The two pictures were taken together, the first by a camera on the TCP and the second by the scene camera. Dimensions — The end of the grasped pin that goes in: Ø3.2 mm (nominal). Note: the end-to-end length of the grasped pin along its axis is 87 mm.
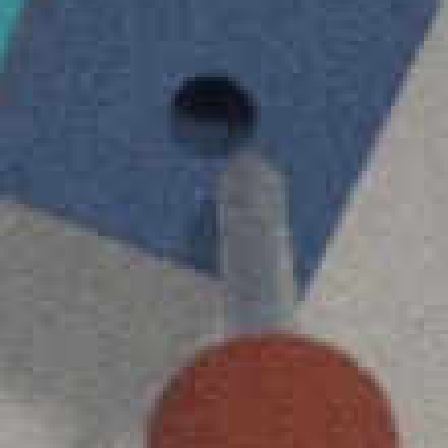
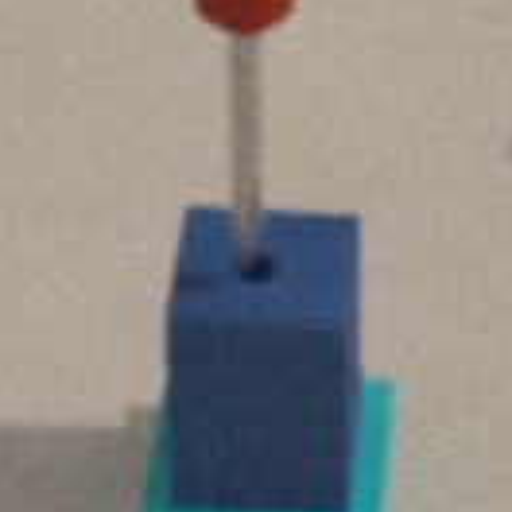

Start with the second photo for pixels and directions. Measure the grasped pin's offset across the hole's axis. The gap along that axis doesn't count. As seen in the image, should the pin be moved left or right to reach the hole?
Right
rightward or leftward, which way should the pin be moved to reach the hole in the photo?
rightward
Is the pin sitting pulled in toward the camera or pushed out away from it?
Pulled in toward the camera, 2 mm.
